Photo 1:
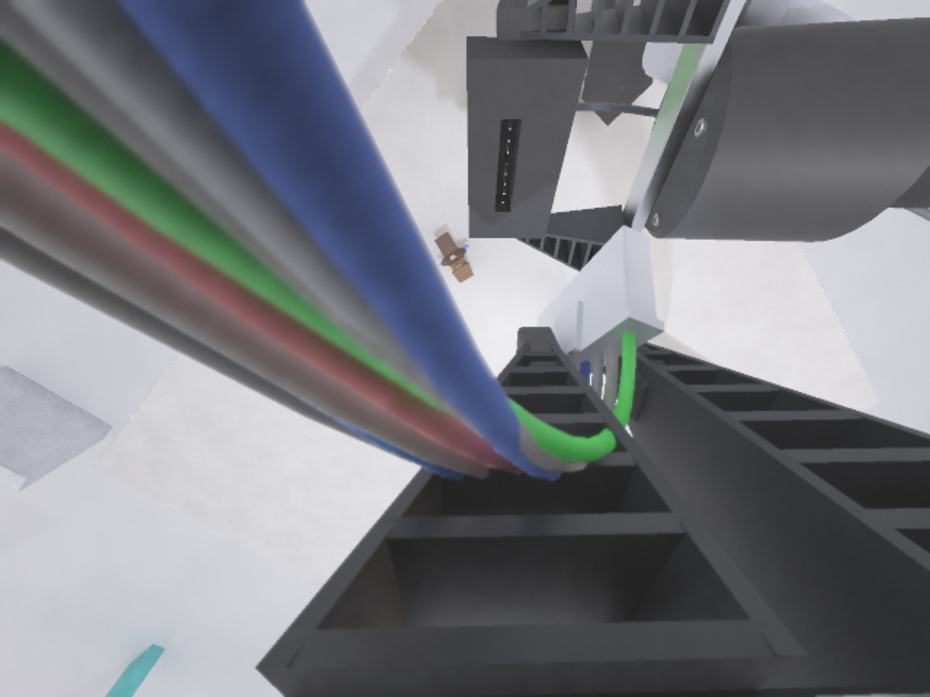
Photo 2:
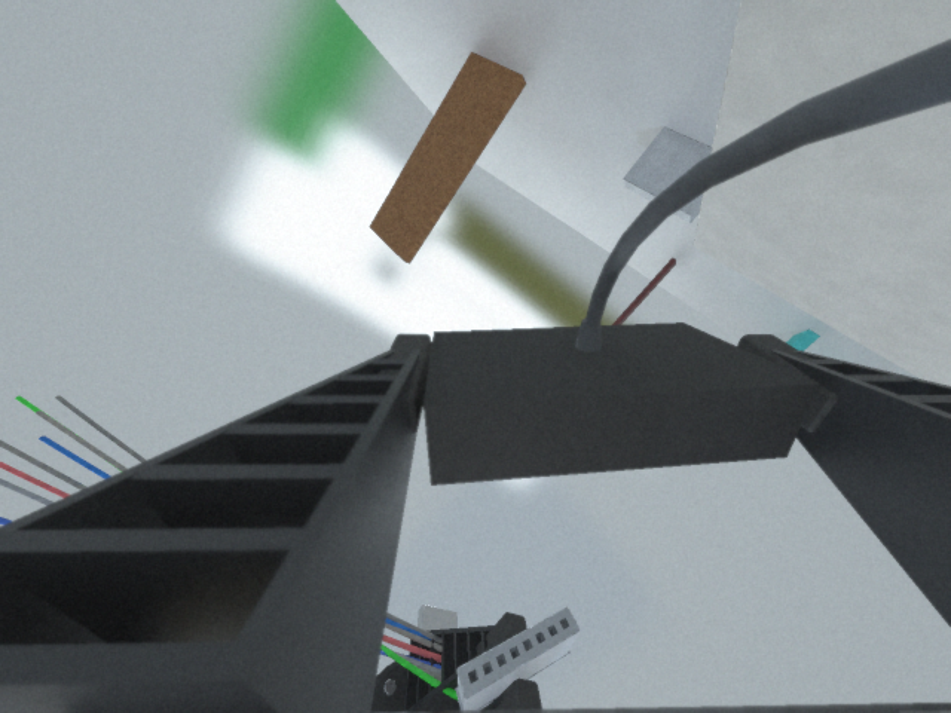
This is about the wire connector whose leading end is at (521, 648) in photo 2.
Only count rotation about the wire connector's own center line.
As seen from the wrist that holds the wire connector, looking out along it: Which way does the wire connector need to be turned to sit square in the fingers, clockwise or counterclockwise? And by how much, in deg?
counterclockwise, 18°
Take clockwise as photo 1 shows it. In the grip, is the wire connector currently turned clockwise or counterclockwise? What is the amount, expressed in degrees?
clockwise, 18°
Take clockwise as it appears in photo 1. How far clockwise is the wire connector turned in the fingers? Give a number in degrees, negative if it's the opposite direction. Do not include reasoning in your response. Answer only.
18
